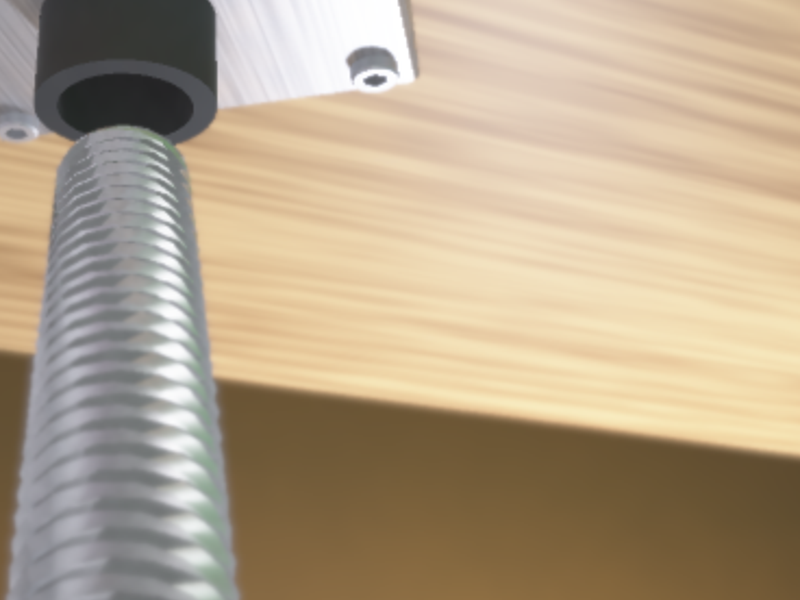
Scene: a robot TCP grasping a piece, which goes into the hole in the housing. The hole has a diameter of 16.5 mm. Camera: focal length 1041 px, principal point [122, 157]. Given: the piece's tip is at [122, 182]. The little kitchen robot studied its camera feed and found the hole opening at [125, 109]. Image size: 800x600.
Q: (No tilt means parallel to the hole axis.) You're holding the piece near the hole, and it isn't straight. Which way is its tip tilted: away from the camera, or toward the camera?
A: away
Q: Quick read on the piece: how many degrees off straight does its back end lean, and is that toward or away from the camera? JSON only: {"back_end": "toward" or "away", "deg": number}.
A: {"back_end": "toward", "deg": 34}
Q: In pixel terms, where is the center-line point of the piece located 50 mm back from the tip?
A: [122, 524]
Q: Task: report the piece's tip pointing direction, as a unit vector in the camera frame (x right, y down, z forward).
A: [0.00, -0.48, 0.88]
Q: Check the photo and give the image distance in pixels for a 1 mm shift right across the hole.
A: 8.3
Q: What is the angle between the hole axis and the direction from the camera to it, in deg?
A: 60°
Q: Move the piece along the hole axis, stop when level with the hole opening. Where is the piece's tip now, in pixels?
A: [125, 109]
